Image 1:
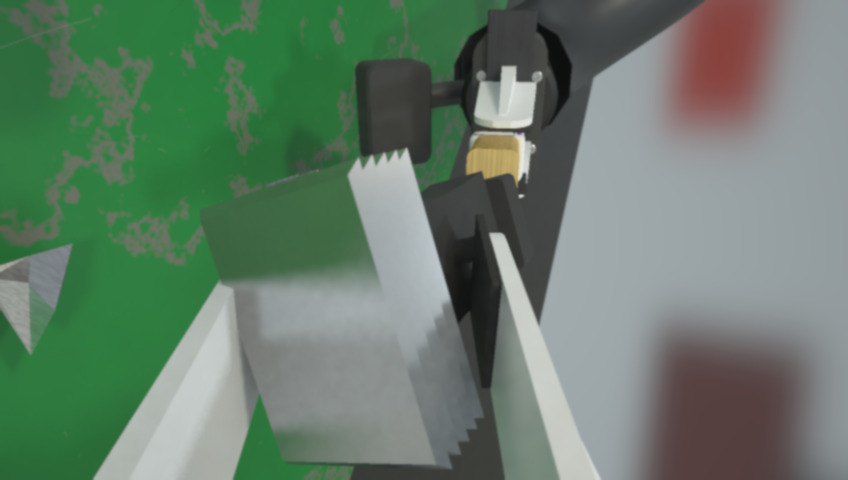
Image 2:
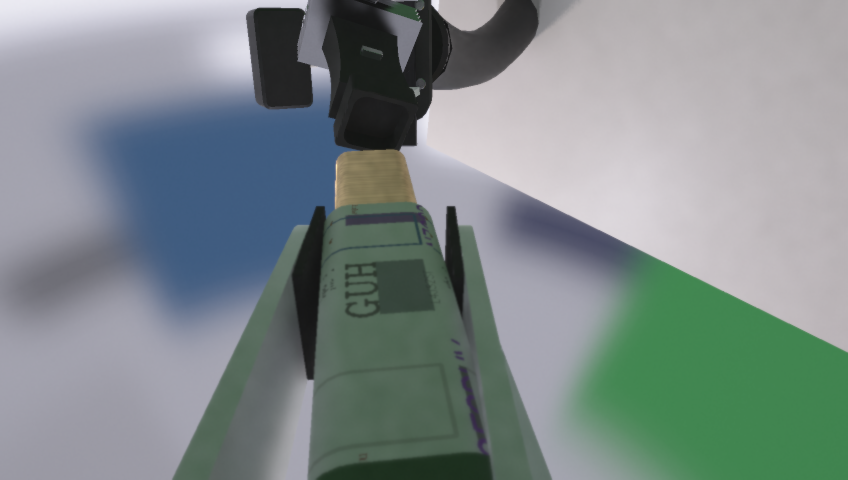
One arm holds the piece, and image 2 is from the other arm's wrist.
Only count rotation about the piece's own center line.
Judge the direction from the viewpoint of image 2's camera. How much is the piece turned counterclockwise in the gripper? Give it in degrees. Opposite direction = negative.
-18.4
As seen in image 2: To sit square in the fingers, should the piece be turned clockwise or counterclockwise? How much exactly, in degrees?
18.4 deg counterclockwise
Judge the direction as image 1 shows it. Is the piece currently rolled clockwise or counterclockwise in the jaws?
counterclockwise
